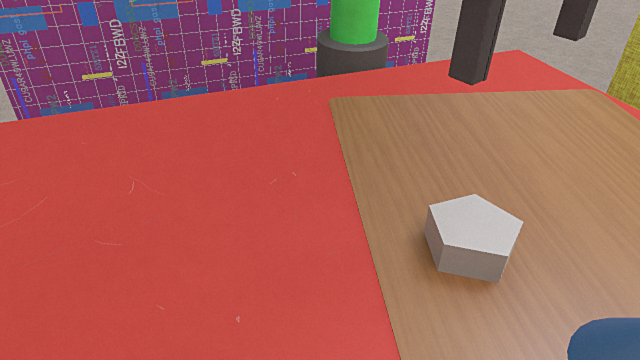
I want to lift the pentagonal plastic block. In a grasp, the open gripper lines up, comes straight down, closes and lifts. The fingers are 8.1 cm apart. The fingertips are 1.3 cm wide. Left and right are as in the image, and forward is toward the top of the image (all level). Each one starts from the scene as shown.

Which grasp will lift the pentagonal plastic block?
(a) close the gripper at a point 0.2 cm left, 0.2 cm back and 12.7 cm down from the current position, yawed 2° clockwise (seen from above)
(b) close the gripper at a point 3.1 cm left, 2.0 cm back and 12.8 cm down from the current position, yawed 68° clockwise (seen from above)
(a)

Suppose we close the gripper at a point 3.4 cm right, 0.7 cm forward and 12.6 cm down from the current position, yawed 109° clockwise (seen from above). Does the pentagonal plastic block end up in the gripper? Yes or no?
No

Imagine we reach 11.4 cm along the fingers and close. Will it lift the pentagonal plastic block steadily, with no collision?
Yes.

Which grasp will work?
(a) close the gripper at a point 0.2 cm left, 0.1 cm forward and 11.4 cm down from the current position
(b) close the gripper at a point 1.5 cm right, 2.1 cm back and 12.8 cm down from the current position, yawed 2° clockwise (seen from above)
(a)

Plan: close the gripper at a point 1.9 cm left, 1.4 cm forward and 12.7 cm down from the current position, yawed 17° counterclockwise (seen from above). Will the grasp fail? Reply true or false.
true

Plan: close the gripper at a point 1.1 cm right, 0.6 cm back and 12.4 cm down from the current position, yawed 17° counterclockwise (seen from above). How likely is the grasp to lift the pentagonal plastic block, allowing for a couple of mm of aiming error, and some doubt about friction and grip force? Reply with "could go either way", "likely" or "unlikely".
likely
